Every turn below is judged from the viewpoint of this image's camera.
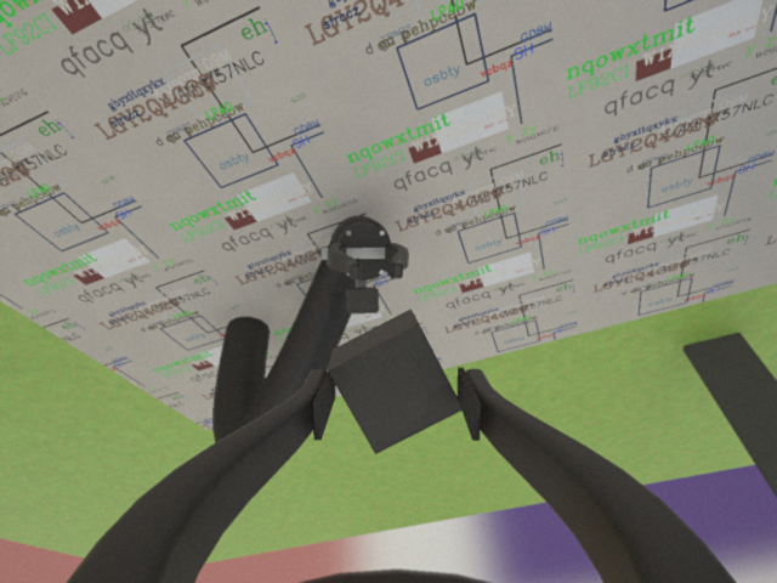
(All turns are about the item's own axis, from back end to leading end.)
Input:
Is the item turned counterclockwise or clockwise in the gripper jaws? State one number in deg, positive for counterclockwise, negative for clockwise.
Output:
+27

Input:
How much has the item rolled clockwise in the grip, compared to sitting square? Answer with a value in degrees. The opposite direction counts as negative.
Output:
-27

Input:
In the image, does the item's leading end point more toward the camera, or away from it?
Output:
Away
